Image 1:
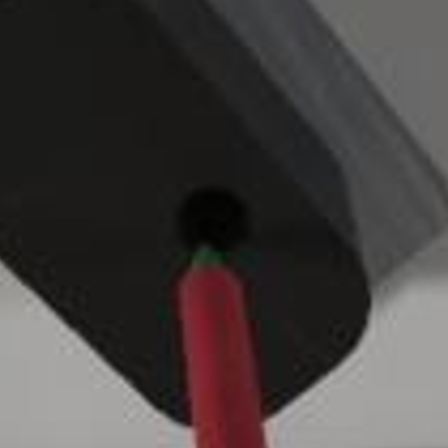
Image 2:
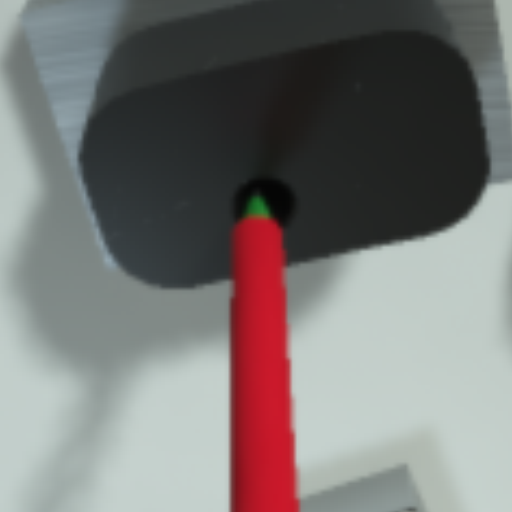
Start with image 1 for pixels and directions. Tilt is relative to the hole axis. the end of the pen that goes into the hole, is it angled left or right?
left
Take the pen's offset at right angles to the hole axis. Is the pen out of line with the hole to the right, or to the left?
left
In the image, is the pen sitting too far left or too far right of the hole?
Left
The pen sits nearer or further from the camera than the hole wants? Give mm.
Further, 2 mm.
